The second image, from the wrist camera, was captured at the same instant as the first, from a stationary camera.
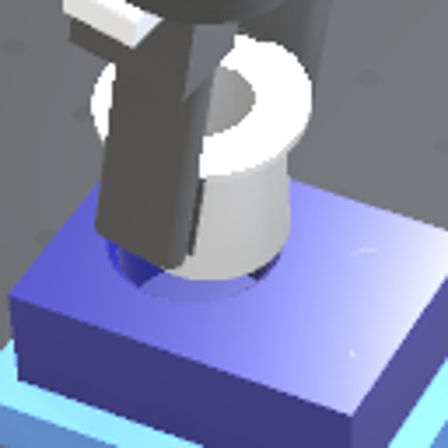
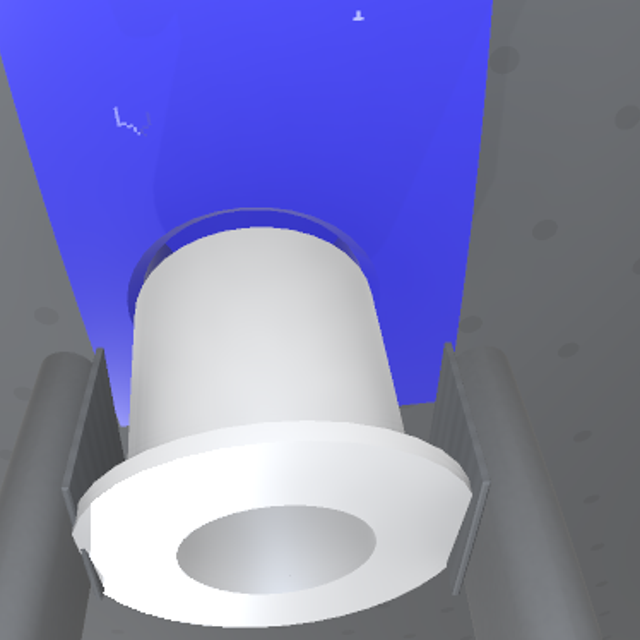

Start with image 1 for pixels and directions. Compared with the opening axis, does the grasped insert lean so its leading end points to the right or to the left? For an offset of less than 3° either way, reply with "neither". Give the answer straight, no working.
neither

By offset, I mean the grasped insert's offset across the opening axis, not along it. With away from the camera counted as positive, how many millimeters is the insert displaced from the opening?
-2.4 mm

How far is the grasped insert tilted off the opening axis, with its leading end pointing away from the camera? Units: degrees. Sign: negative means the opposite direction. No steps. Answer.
1.9

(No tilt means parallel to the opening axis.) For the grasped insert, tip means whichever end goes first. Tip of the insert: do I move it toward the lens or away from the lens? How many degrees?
Toward the lens, 1.9°

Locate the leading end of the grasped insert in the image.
[212, 224]

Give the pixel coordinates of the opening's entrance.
[195, 241]

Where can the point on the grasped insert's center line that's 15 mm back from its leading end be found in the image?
[207, 168]

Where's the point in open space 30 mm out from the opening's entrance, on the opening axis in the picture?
[187, 124]

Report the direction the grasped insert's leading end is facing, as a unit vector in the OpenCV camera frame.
[0.02, 0.63, 0.78]

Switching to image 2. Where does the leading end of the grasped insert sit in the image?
[254, 319]

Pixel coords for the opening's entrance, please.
[254, 306]

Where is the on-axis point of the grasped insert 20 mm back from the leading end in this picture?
[266, 451]

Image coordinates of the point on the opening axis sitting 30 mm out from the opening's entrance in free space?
[261, 500]

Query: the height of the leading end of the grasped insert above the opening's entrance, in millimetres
6.3

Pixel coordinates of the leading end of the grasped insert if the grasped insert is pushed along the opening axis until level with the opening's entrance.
[253, 284]

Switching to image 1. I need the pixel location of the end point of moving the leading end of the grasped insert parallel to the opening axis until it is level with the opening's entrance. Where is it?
[214, 248]
